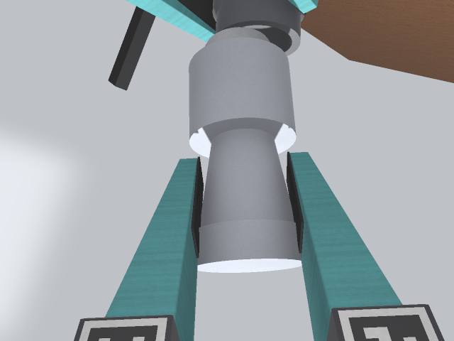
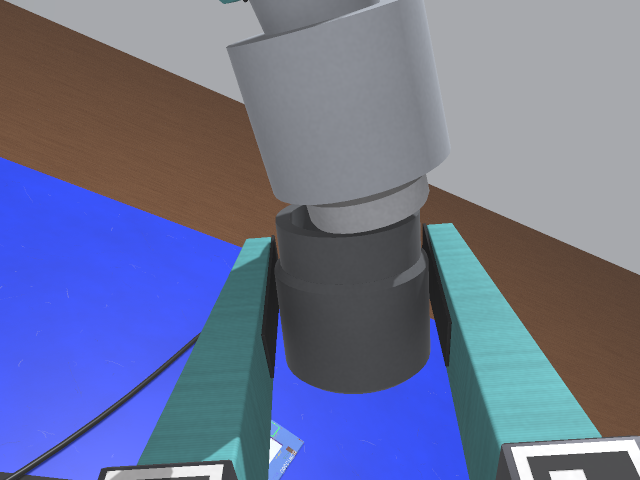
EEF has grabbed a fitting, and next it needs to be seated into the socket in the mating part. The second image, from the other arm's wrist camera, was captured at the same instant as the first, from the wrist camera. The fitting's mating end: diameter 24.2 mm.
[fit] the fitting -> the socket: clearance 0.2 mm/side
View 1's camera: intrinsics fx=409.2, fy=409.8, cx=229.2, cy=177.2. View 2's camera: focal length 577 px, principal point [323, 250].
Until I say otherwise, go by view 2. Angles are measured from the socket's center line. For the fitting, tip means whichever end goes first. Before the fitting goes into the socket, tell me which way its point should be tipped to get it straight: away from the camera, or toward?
Toward
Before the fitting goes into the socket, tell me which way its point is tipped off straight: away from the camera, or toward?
Away
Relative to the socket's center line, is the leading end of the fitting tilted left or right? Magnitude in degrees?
10° right
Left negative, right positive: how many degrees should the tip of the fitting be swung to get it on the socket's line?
-10°
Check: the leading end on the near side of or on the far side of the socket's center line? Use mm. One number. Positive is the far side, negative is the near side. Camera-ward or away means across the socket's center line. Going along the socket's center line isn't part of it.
-5.2
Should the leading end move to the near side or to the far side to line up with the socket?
Far side
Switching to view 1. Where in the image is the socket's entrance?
[257, 43]
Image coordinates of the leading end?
[237, 48]
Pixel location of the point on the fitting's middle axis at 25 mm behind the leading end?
[241, 111]
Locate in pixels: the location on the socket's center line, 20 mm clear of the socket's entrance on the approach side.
[256, 96]
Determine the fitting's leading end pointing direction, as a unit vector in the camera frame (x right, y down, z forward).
[-0.04, -0.95, 0.32]
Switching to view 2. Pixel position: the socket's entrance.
[346, 212]
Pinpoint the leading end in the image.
[370, 207]
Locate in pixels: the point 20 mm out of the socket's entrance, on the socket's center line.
[339, 115]
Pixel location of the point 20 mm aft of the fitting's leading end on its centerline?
[345, 109]
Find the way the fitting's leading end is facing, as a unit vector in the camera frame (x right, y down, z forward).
[0.26, 0.88, 0.40]
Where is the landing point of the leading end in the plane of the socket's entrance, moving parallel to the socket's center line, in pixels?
[370, 218]
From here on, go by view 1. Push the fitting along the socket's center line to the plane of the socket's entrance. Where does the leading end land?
[237, 42]
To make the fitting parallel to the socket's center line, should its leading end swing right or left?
Right
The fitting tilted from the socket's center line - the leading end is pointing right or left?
Left
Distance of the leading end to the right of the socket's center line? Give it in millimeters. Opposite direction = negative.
-7.1
